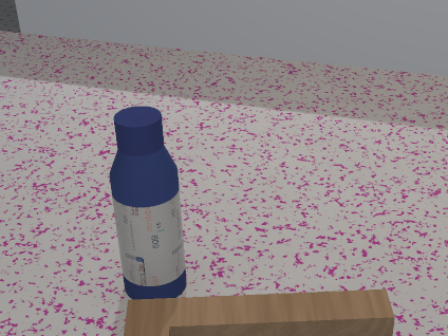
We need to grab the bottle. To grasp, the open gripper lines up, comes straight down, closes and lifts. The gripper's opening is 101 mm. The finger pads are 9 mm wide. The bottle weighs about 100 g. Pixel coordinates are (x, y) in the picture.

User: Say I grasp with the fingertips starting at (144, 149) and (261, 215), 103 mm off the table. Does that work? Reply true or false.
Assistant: false
